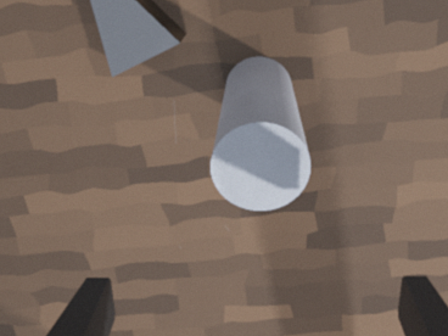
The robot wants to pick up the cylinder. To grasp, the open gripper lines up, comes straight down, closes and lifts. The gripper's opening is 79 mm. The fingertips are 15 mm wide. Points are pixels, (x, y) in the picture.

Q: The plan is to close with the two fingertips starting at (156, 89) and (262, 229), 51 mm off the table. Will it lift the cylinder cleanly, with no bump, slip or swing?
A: No
